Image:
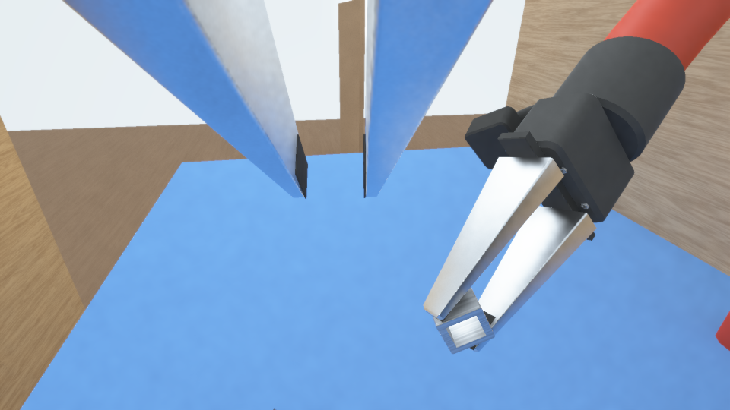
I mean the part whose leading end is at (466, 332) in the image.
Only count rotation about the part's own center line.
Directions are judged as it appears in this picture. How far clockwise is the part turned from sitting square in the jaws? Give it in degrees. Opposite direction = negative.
14
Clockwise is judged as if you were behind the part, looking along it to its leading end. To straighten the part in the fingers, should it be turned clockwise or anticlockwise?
Clockwise
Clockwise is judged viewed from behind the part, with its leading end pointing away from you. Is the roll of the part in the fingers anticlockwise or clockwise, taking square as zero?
Anticlockwise
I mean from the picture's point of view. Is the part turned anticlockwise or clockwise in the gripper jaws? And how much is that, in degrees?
14° clockwise
